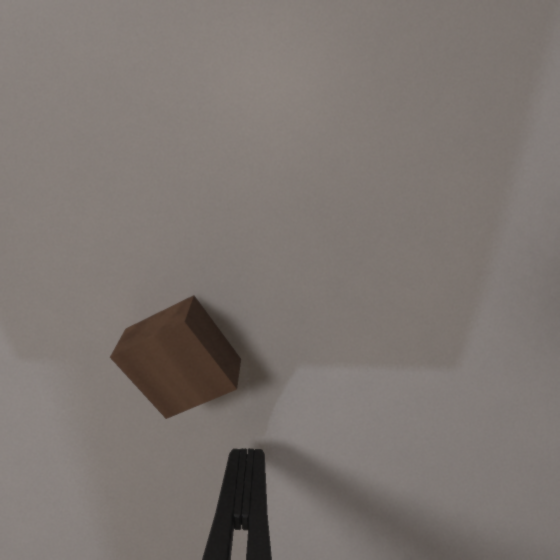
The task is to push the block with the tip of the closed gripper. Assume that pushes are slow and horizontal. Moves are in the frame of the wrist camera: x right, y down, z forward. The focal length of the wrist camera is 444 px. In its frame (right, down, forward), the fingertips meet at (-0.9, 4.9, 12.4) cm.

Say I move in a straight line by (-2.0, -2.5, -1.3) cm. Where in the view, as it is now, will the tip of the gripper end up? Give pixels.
(162, 375)

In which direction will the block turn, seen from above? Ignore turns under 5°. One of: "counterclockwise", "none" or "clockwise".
clockwise
